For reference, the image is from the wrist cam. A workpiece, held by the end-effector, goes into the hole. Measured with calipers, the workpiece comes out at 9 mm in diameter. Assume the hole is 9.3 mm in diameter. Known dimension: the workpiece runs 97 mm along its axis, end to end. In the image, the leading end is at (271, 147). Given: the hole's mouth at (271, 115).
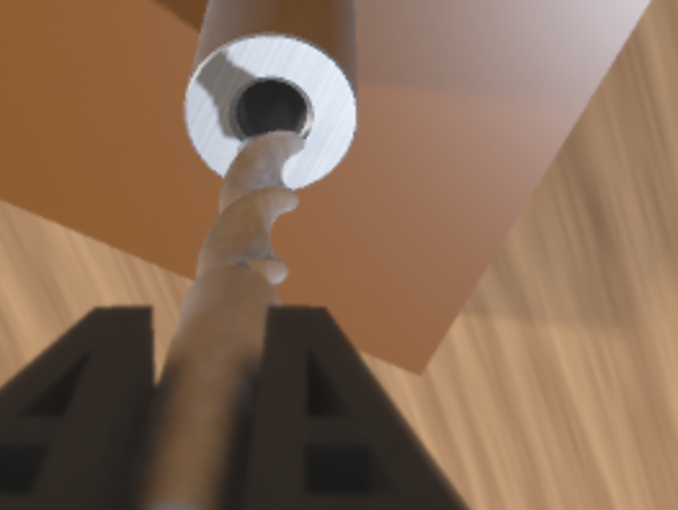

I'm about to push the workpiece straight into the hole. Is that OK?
No. Tilt the workpiece's back end 2.2° right and 8.7° away from the camera, pivoting on its leading end. Move the workpiece 2.8 mm towards the camera. Then push it straight in.
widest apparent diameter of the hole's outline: 72 px
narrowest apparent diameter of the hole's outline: 65 px
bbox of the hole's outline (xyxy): [235, 82, 307, 148]
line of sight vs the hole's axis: 23.7°
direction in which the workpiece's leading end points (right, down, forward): [0.03, -0.25, 0.97]
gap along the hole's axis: 3.5 mm
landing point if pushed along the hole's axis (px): (272, 135)
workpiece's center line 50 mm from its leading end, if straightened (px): (250, 366)
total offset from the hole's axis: 2.8 mm
